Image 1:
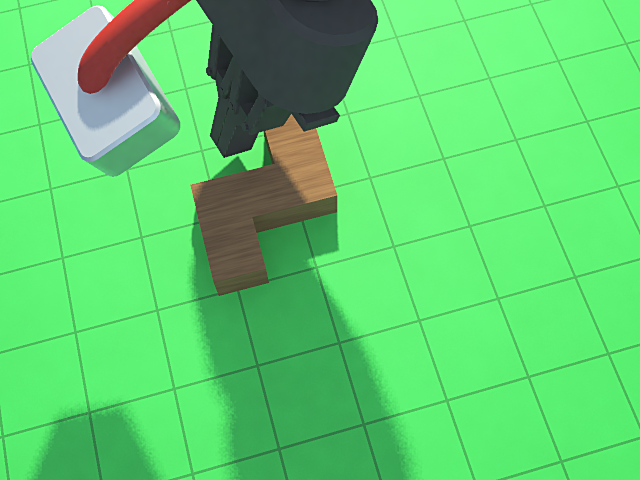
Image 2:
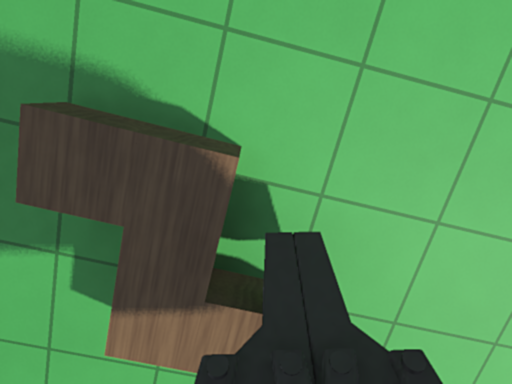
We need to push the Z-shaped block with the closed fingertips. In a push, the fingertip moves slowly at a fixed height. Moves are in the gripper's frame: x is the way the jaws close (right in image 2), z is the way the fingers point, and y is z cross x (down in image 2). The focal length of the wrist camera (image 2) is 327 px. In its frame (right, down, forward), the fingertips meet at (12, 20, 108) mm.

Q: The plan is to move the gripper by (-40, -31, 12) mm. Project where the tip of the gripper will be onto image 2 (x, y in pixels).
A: (160, 154)

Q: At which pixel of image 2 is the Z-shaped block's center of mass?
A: (173, 249)

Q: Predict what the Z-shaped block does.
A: It slides, and turns counterclockwise by about 30° (seen from above).
